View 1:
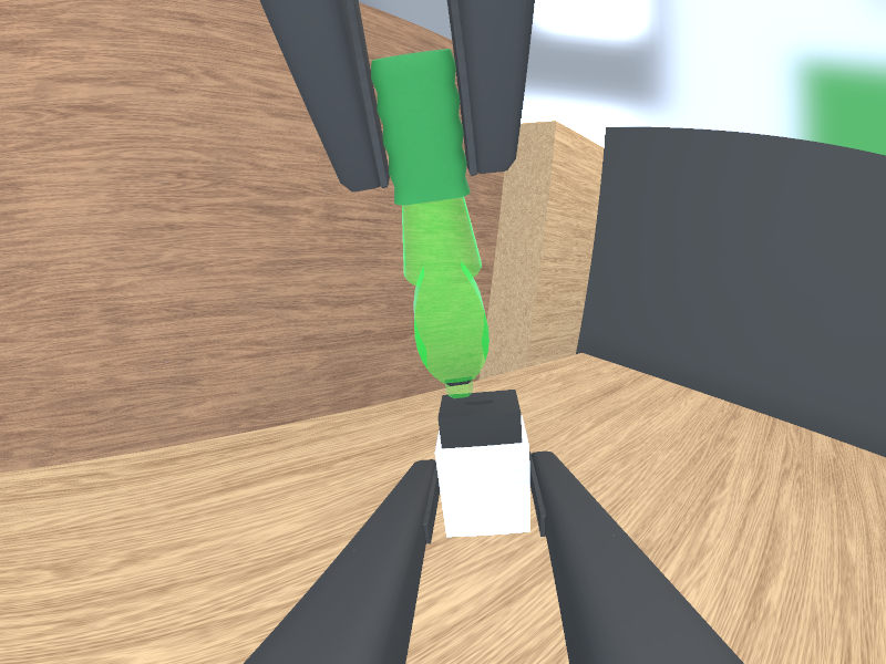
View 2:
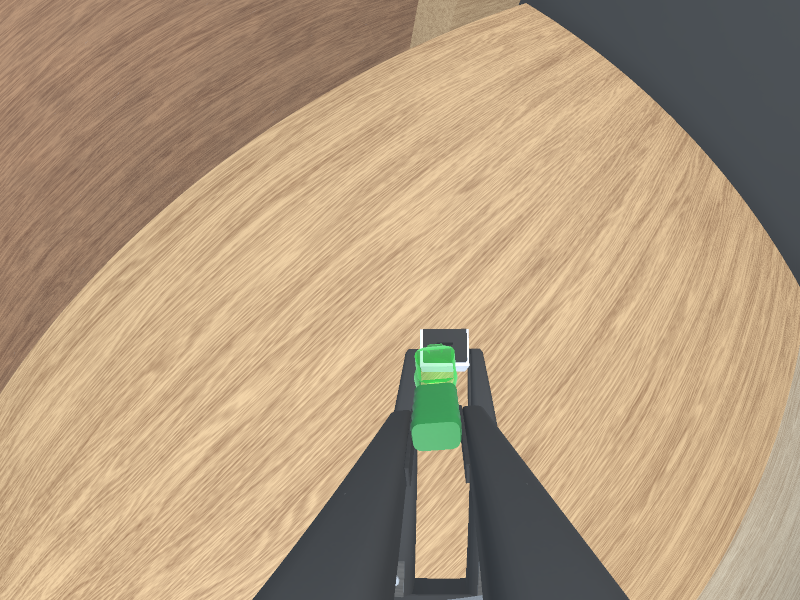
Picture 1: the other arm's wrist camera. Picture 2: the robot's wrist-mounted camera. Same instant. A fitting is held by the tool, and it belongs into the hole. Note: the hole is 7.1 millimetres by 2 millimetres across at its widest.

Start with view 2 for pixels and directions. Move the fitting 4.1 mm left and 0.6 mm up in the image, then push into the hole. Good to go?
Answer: Not yet. That move goes the wrong way. Tilt the fitting's back end 27° up in the image, pivoting on its tip. Roll it 5° clockwise, as seen from its back end. Move the fitting 4.1 mm right and 0.6 mm up in the image. Then guide it straight in.
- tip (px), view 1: (460, 396)
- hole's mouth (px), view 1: (479, 402)
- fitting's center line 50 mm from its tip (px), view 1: (431, 192)
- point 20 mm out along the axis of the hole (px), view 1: (471, 321)
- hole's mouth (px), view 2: (444, 344)
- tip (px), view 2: (435, 345)
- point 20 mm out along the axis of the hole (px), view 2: (446, 335)
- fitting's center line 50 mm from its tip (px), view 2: (436, 396)
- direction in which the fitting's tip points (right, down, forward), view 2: [0.08, -0.18, 0.98]
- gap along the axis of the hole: 2.4 mm
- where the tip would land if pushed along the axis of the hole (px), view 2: (435, 346)
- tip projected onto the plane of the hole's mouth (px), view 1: (461, 405)
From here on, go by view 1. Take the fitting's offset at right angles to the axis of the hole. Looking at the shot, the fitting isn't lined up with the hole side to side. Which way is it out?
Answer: Left
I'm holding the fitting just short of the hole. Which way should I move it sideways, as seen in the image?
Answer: Right.
